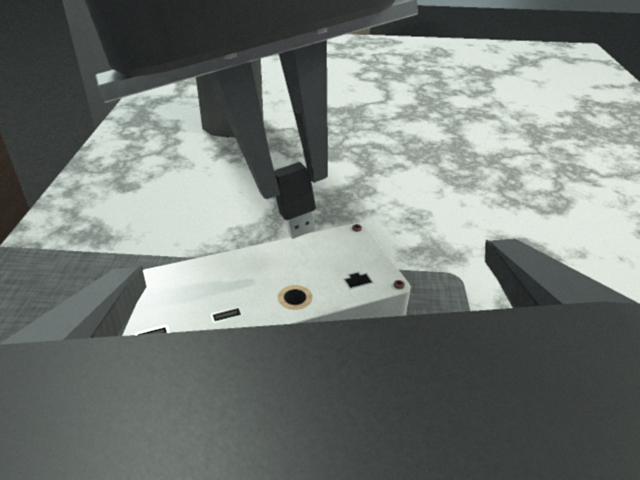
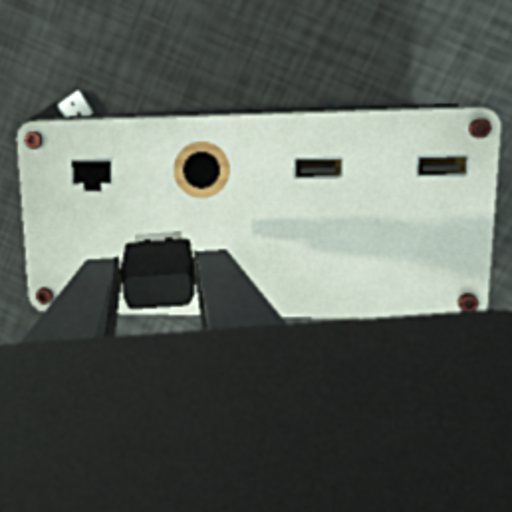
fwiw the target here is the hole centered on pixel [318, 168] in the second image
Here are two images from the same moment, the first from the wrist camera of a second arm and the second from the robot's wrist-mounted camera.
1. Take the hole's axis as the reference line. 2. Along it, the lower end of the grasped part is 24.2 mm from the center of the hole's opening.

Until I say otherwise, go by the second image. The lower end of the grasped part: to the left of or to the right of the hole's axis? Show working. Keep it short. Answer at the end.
Leading end at (158, 240), hole at (318, 168)
Gap along the axis ≈ 24.2 mm
Pushed straight in, it lands at (171, 223)
Its miss has a component of 144.9 px to the left
Scale that way ≈ 3.52 px/mm
Offset = 144.9 / 3.52 = 41.2 mm
Final answer: Left

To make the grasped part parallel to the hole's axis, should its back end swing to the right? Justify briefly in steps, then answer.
Leading end at (158, 240)
30 mm back along its center line: (158, 284)
If it were straight, that would be at (136, 270)
The difference has a component of 21.0 px to the right
At about 4.71 px/mm, that's 21.0 / 4.71 = 4.5 mm
Its back end leans asin(4.5 / 30) = 9° that way, so its leading end points to the left
Final answer: No

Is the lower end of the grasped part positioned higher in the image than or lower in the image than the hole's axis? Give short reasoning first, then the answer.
Leading end at (158, 240), hole at (318, 168)
Gap along the axis ≈ 24.2 mm
Pushed straight in, it lands at (171, 223)
Its miss has a component of 58.8 px toward the bottom of the picture
Scale that way ≈ 3.47 px/mm
Offset = 58.8 / 3.47 = 16.9 mm
Final answer: Lower

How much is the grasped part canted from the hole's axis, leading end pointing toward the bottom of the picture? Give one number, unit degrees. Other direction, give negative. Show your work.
Leading end at (158, 240)
30 mm back along its center line: (158, 284)
If it were straight, that would be at (136, 270)
The difference has a component of 13.7 px toward the bottom of the picture
At about 4.63 px/mm, that's 13.7 / 4.63 = 3.0 mm
Its back end leans asin(3.0 / 30) = 6° that way, so its leading end points toward the top of the picture
Final answer: -6

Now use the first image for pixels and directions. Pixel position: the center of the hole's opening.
(226, 314)

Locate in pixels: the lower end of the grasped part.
(302, 232)

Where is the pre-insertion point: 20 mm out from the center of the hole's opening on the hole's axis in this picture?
(223, 282)

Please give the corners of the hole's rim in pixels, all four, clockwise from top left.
(211, 314), (238, 307), (241, 315), (214, 322)

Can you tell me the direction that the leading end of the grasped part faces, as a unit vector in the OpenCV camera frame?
[0.15, 0.81, 0.57]

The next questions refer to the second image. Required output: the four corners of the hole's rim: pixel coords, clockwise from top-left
(295, 159), (341, 158), (340, 176), (295, 177)

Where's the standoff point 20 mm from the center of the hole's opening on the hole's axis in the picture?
(326, 175)

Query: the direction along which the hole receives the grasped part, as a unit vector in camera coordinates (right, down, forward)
[0.16, -0.20, 0.97]

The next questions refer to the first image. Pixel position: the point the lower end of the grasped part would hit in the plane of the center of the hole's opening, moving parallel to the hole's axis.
(301, 271)

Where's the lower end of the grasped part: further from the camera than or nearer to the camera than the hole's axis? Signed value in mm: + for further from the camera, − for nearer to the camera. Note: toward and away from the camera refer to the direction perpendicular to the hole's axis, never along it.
26.2

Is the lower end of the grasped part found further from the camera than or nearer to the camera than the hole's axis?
Further
